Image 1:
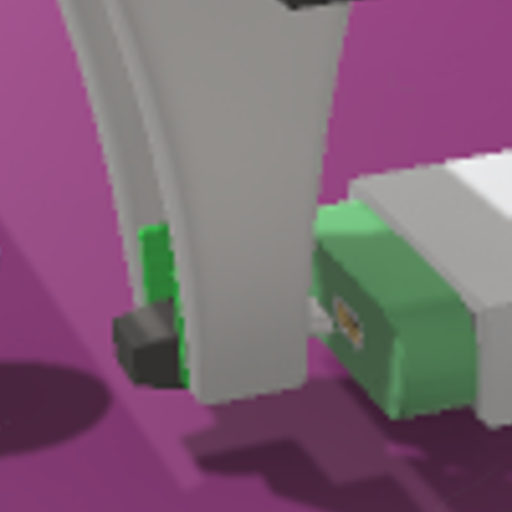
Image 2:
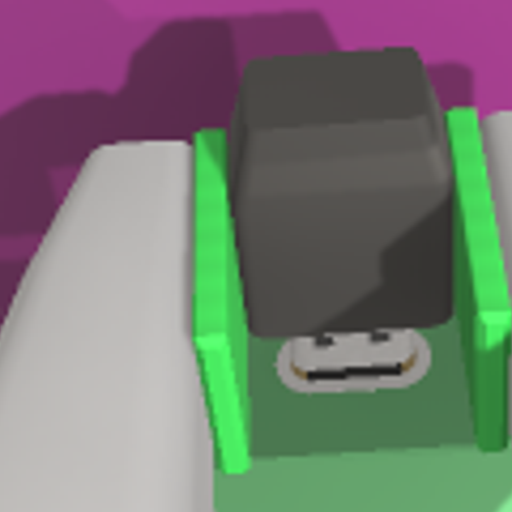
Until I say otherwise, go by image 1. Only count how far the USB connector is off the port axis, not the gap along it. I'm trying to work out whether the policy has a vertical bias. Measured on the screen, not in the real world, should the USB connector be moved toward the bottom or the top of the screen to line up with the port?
Bottom
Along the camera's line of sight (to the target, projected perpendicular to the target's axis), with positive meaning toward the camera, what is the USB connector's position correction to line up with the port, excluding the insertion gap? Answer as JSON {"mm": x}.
{"mm": -0.7}
